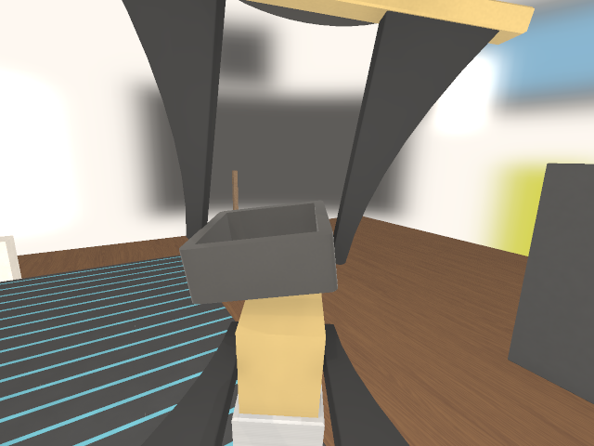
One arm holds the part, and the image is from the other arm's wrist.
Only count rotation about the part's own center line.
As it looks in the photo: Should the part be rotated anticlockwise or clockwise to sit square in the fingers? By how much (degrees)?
0 degrees
